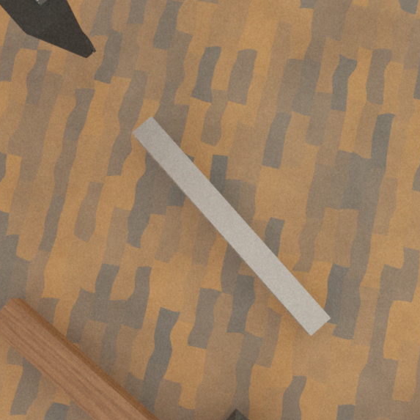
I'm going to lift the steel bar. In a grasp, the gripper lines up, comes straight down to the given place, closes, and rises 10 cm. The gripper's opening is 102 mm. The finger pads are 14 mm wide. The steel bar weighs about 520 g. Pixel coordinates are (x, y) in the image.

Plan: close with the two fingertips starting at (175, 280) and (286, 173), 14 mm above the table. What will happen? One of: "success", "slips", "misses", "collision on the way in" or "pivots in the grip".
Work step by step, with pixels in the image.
Way in: clear.
The fingers overlap it by 8 mm from their tips.
Width at the pads: 17 mm
Once gripped, the pads press on it head-on.
Weight: about 520 g
Center of mass: (229, 225), 2 mm horizontally from the middle of where it's gripped
The pads can hold that.
Answer: success
